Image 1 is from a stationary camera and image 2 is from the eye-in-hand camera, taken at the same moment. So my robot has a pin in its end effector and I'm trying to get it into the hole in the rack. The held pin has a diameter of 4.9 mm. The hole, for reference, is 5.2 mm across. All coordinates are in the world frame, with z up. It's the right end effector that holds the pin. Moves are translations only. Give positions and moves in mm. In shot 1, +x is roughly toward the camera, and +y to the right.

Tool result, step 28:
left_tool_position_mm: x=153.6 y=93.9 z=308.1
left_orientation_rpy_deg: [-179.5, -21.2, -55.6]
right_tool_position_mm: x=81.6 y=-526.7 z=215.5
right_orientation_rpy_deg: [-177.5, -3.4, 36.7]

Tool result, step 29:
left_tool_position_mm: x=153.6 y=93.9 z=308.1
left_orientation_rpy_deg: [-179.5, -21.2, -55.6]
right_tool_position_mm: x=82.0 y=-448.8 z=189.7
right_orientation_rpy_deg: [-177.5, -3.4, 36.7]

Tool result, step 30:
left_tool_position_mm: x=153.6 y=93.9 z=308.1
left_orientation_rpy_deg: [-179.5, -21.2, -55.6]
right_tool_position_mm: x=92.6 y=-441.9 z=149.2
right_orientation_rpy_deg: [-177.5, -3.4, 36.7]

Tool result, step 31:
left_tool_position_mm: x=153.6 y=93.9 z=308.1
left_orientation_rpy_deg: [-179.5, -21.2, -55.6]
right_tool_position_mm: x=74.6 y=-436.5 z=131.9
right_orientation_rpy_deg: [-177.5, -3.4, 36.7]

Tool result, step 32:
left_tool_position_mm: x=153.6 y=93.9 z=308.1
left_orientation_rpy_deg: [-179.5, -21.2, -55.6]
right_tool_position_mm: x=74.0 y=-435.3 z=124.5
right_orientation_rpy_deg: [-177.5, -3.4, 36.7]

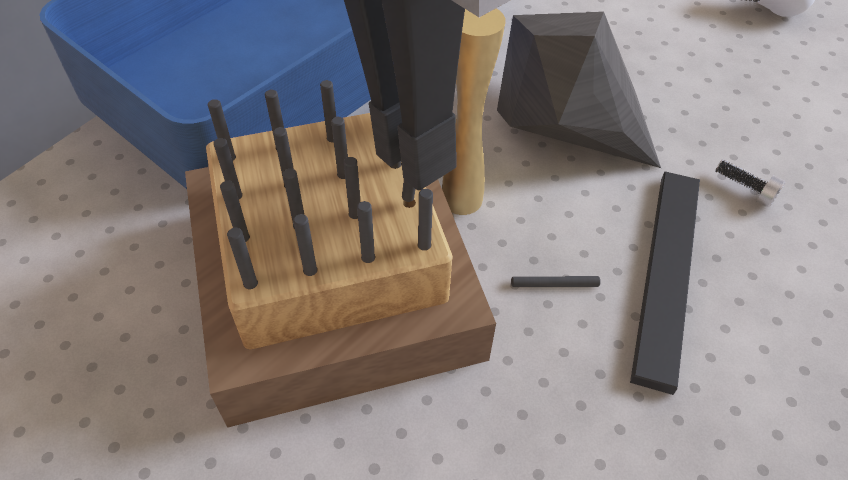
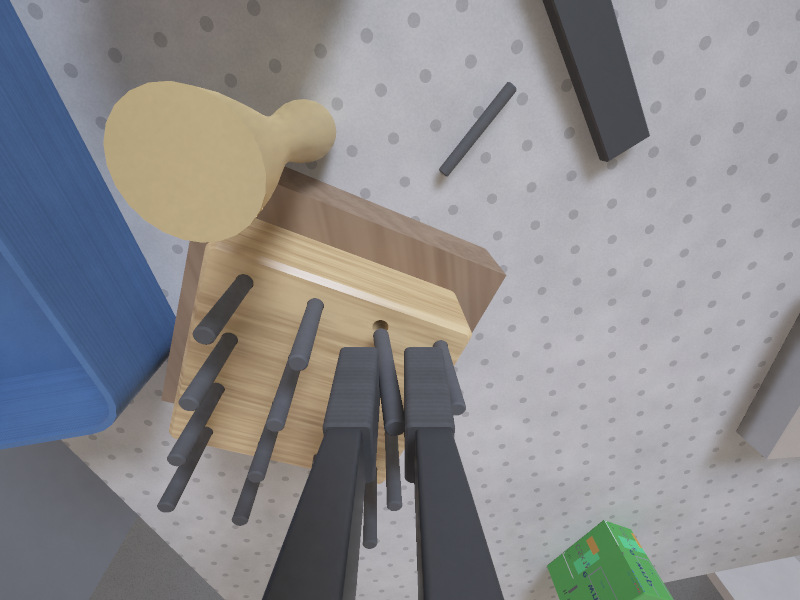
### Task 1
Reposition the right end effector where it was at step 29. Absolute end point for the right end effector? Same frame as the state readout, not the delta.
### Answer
x=82.0 y=-448.8 z=189.7
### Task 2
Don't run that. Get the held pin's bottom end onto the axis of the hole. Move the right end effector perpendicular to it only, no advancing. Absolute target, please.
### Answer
x=73.5 y=-434.8 z=124.5
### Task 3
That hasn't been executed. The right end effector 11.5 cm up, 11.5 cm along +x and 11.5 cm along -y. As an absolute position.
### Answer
x=189.0 y=-550.3 z=239.5
